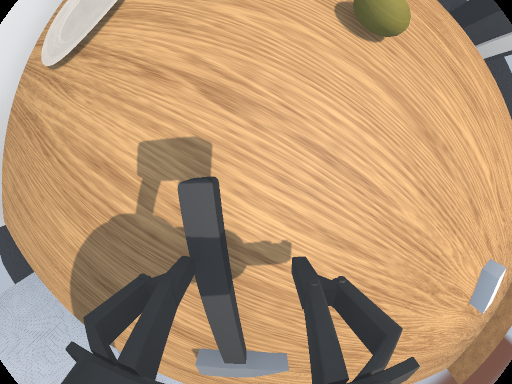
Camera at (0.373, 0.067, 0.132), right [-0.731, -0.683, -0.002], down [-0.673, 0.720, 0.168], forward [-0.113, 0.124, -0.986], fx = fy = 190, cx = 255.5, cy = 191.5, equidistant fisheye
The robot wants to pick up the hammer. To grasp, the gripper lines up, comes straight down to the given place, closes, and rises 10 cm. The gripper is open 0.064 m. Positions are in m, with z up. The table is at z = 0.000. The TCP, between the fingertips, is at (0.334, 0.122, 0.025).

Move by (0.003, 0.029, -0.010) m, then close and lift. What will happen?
It swings in the fingers, since they grip too far from its center of mass.

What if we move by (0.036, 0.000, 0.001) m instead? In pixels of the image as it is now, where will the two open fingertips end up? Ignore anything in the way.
(154, 229) and (251, 231)
